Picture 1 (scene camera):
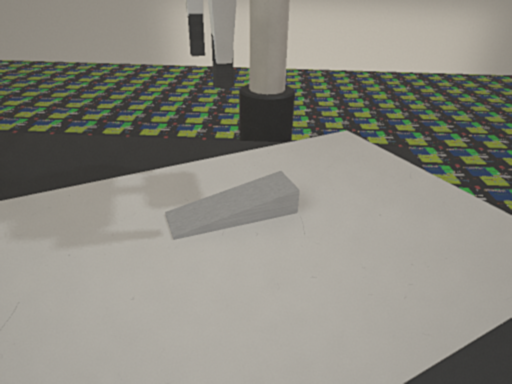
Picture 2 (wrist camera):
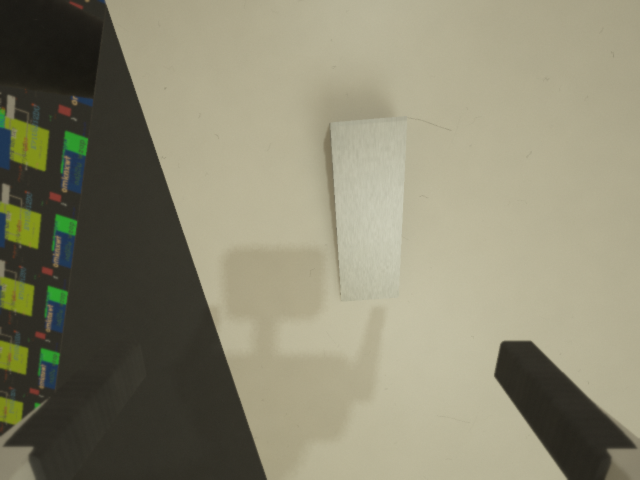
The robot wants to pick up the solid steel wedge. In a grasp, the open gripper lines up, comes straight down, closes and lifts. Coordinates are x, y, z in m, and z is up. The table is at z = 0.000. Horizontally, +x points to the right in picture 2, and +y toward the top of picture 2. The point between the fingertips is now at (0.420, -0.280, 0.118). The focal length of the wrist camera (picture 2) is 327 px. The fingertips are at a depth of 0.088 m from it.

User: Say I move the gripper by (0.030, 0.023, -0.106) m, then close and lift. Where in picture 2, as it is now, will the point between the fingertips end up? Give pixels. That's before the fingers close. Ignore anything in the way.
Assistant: (373, 199)

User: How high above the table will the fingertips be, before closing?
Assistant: 0.012 m

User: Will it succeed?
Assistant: Yes

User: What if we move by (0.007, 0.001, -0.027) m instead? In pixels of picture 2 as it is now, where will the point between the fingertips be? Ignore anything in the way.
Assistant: (339, 304)
